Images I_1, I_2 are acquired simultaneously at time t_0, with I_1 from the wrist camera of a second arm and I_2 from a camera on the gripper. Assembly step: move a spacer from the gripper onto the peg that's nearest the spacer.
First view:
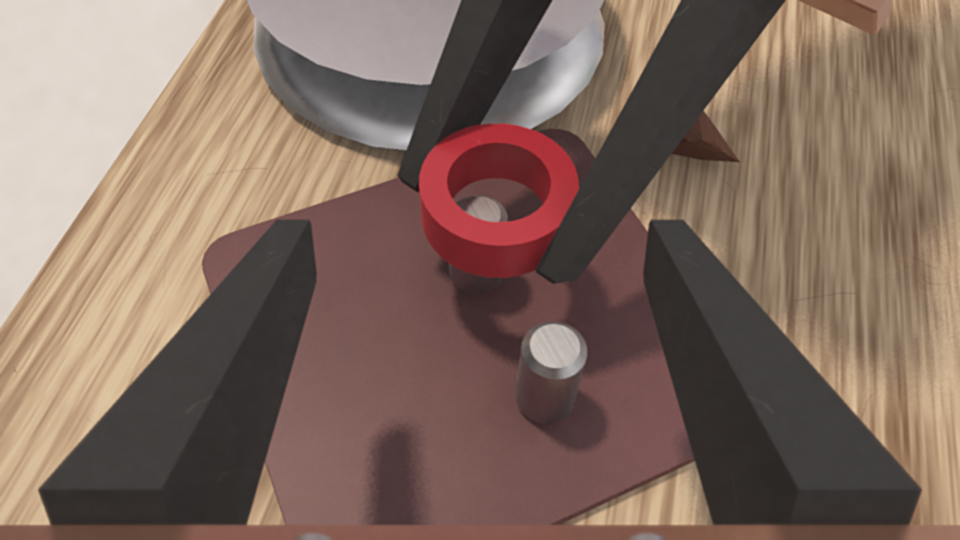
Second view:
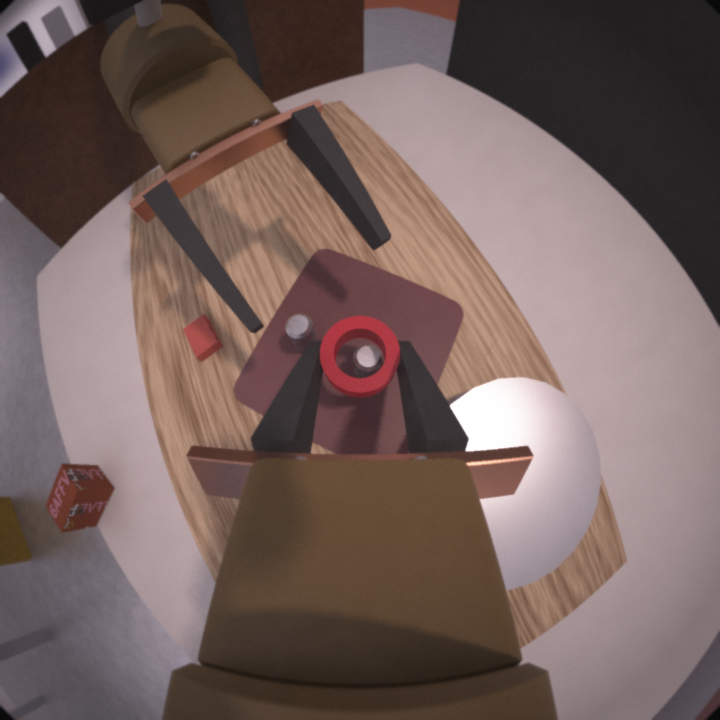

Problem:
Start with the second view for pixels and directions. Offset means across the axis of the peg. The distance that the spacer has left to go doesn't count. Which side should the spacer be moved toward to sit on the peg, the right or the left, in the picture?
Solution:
right

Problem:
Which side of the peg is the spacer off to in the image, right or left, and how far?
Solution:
Left, 4.1 mm

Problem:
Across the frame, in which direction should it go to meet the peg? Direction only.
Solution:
right

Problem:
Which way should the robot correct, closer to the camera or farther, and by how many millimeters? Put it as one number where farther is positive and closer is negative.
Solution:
+2.7 mm

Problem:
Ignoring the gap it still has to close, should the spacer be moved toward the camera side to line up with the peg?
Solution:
No

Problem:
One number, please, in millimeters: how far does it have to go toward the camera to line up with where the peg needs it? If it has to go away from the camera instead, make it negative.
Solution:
-2.7 mm
